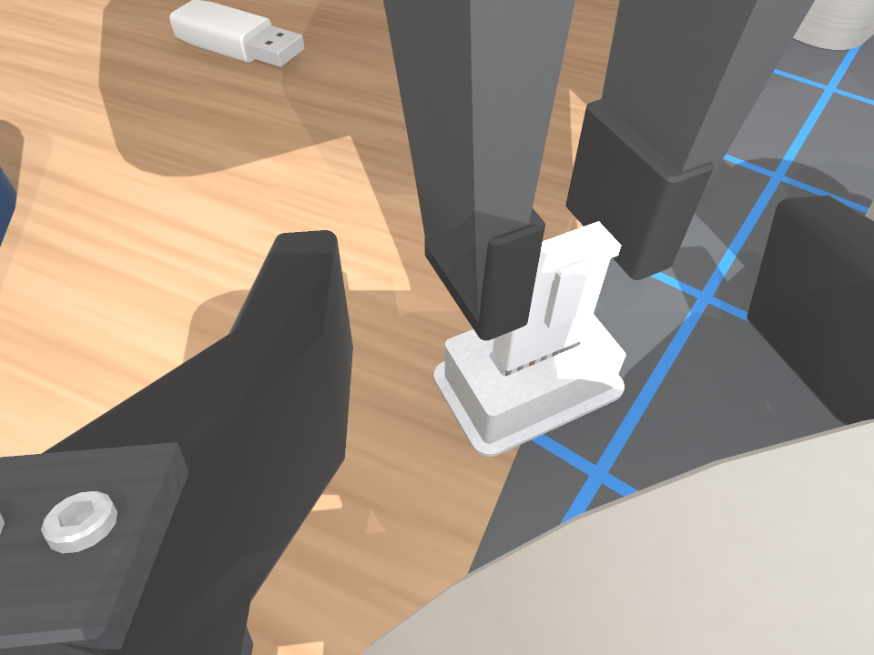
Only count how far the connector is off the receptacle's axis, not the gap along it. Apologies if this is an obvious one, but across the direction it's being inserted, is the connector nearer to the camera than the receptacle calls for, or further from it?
nearer
